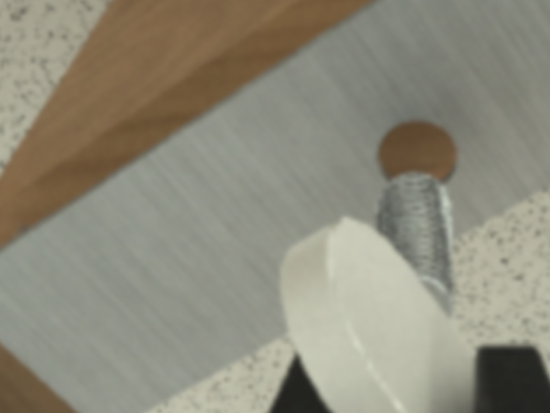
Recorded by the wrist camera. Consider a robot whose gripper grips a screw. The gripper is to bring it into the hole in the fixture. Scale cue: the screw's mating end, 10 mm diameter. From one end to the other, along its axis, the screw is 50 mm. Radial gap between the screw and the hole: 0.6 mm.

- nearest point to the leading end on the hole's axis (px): (416, 182)
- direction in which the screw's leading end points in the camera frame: [0.00, -0.61, 0.79]
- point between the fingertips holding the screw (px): (418, 370)
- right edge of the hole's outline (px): (457, 159)

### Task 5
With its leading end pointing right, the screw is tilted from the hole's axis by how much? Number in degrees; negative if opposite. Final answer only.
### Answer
0
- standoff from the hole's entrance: 0.70 cm
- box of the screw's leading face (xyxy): [378, 172, 450, 234]

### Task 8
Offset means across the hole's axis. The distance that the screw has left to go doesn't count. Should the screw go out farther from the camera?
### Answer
No

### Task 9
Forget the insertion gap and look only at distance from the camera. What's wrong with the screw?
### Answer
Too far from the camera.
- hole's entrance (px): (417, 158)
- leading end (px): (414, 204)
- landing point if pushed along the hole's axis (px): (415, 179)
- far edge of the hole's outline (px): (416, 193)
